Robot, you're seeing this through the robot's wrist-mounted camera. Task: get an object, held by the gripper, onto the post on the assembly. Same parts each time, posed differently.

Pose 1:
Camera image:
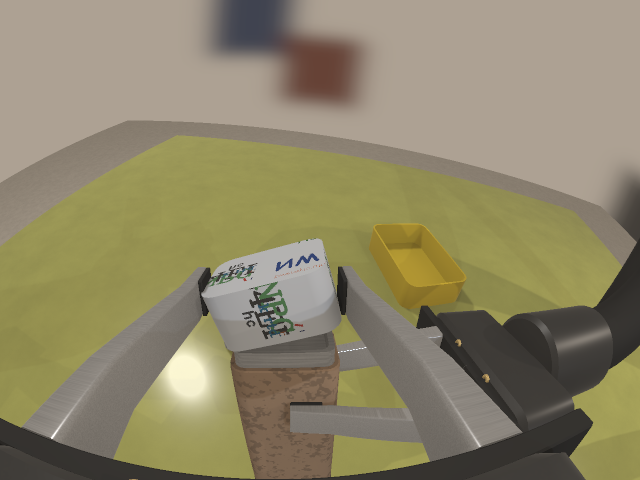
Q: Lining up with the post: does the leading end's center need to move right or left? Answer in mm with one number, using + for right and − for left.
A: 0.0
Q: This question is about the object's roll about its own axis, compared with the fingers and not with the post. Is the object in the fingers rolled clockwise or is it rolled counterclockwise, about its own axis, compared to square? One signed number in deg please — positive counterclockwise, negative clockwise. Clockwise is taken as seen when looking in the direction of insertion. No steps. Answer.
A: -3
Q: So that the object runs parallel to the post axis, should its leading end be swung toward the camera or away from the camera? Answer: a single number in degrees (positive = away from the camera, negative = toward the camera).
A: 0
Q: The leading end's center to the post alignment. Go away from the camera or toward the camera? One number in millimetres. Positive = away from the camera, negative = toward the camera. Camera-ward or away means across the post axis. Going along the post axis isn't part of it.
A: -0.1
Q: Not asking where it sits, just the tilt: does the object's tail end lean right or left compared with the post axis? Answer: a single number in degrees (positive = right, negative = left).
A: -16
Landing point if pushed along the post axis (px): [284, 332]
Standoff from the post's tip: 7.7 mm

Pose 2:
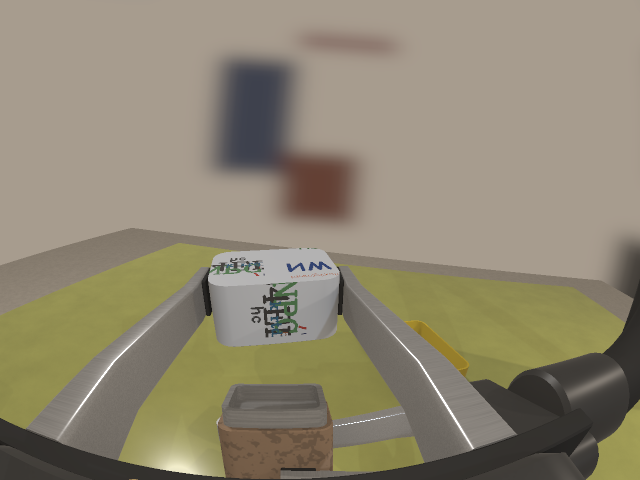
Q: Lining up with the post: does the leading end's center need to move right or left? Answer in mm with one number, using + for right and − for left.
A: -1.1
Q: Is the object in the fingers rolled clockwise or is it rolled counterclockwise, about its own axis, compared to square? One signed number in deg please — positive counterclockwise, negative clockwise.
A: +8
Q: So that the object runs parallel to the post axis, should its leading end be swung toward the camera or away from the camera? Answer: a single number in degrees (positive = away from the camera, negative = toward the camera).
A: -22
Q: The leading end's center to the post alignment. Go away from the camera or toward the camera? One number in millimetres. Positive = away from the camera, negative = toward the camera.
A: -6.2
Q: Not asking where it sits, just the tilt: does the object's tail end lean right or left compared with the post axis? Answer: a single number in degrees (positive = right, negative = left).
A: -2
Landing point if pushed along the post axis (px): [277, 390]
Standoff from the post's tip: 33.6 mm

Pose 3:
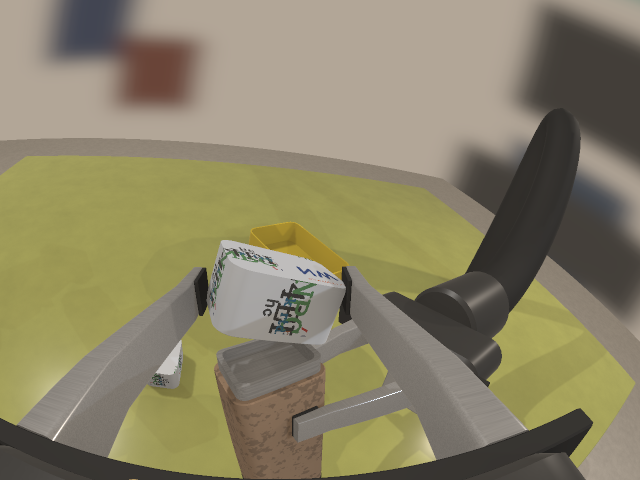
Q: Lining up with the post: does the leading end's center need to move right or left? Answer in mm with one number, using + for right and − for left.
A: 0.0
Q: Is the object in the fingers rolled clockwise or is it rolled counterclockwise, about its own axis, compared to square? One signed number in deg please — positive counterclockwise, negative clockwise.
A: +21
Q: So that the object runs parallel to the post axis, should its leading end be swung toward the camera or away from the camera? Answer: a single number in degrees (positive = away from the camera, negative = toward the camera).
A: +5
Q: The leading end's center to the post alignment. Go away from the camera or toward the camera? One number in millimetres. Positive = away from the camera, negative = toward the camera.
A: 0.0
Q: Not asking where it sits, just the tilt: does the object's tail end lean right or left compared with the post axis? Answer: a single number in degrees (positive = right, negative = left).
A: +19
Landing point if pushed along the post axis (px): [267, 355]
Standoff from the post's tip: 19.8 mm

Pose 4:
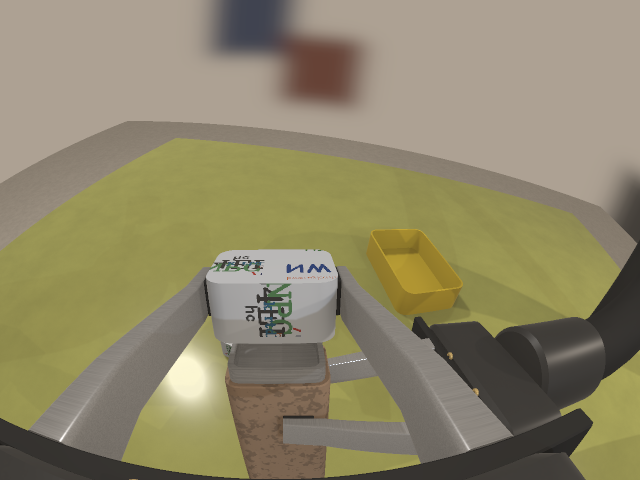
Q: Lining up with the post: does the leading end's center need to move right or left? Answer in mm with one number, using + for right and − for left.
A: 0.0
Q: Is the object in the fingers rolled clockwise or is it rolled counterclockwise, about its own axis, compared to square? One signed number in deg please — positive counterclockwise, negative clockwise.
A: 0
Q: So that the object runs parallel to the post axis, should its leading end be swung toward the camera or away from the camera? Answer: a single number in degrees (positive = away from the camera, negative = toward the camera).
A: 0
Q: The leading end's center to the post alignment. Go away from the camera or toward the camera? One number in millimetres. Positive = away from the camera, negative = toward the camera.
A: 0.0
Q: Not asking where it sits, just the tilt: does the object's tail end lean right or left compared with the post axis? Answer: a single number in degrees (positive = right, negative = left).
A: 0
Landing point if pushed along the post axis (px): [276, 349]
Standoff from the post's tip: 16.3 mm

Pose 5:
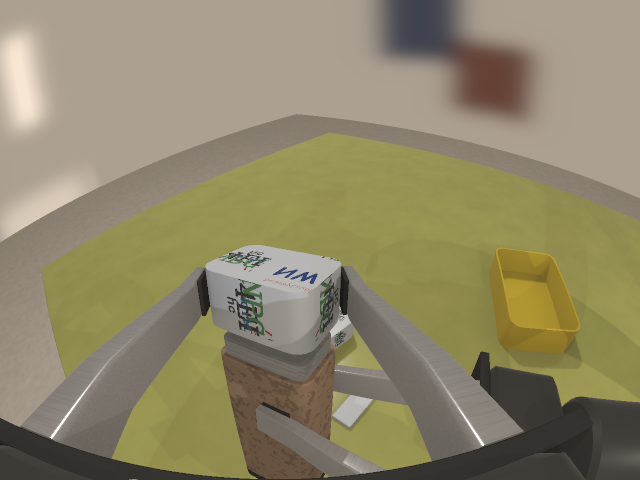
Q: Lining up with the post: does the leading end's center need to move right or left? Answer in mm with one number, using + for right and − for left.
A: +0.4
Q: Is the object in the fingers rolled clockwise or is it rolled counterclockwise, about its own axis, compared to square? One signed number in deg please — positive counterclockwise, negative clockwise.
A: -31
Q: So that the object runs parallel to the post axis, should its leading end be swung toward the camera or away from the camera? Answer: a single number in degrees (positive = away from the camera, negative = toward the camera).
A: 0
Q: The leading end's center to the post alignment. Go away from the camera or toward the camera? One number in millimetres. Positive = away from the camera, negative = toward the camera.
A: +0.3
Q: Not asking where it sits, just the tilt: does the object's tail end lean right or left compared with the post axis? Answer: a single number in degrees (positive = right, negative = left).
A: 0
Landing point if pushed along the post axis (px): [276, 336]
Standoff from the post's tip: 8.6 mm

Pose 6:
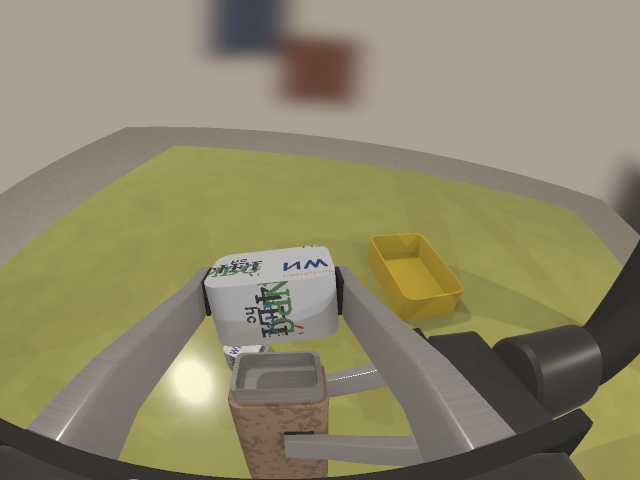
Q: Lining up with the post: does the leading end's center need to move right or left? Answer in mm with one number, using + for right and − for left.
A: -3.2
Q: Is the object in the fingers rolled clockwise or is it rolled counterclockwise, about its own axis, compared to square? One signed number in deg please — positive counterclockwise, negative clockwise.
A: 0
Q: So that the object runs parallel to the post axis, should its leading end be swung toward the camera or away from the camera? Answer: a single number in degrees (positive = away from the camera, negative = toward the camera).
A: +1
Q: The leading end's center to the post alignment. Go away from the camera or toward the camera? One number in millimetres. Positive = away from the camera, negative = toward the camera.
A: -0.1
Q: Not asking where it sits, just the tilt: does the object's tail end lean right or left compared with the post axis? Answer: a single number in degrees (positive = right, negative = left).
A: -4
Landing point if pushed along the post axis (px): [283, 369]
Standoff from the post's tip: 28.7 mm

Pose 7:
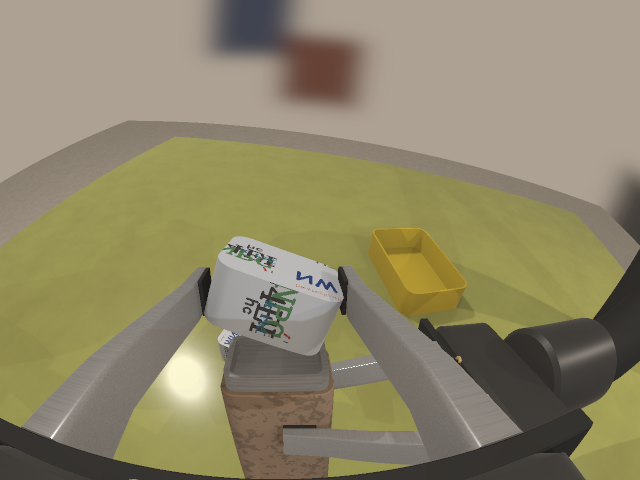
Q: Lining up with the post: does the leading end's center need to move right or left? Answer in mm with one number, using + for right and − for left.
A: +3.6
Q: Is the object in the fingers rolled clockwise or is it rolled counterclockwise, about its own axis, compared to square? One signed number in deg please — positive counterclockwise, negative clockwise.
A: -5
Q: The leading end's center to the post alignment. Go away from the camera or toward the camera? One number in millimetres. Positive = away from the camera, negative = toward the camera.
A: -10.0
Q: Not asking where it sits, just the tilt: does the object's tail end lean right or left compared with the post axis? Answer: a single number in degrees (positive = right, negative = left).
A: +19
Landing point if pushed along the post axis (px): [267, 341]
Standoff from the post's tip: 12.9 mm

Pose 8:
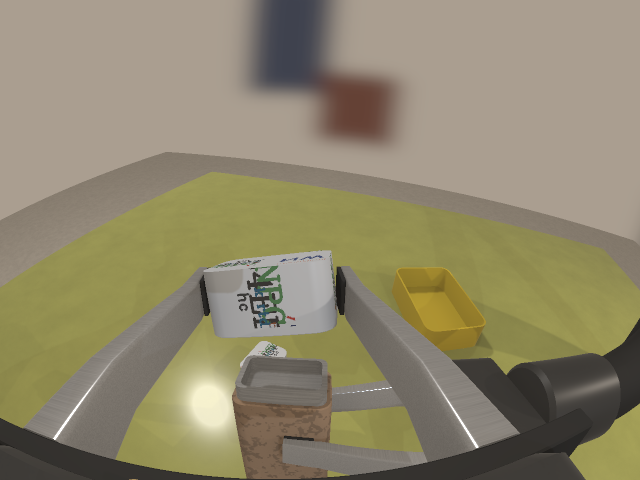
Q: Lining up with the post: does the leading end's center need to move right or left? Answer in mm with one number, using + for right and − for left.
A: +1.2
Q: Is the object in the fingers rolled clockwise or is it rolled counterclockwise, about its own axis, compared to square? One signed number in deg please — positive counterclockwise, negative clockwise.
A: -10
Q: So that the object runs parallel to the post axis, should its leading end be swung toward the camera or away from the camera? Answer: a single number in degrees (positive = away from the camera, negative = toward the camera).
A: +8
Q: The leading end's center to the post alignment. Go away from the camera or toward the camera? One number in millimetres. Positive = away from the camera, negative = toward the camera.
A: +8.0
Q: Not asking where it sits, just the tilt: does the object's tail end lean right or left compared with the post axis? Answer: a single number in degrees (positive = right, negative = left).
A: -7
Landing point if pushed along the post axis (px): [281, 382]
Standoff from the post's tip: 32.4 mm
